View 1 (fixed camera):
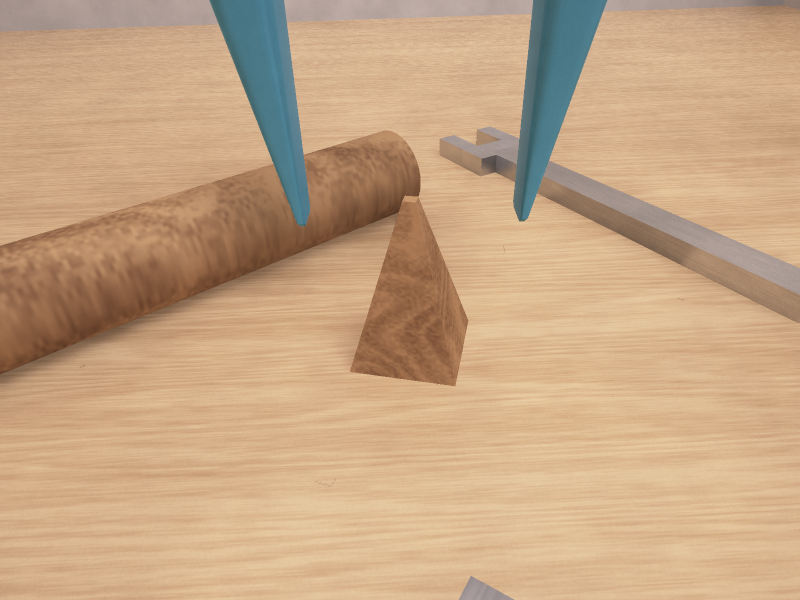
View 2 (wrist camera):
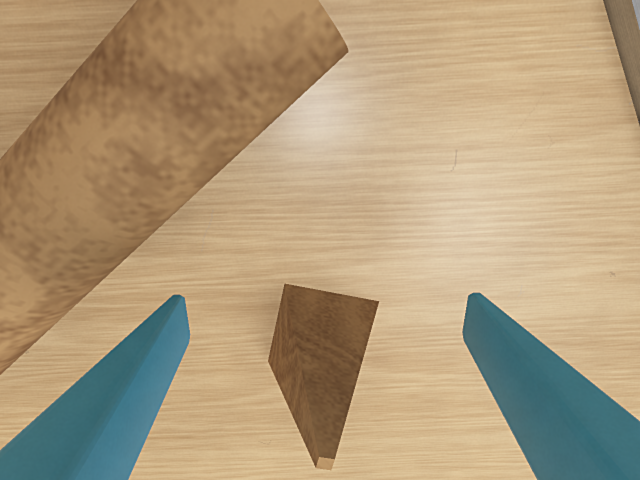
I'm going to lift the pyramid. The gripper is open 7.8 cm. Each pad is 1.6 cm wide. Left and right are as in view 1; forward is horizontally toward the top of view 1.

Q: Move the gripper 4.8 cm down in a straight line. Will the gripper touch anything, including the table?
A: Yes.
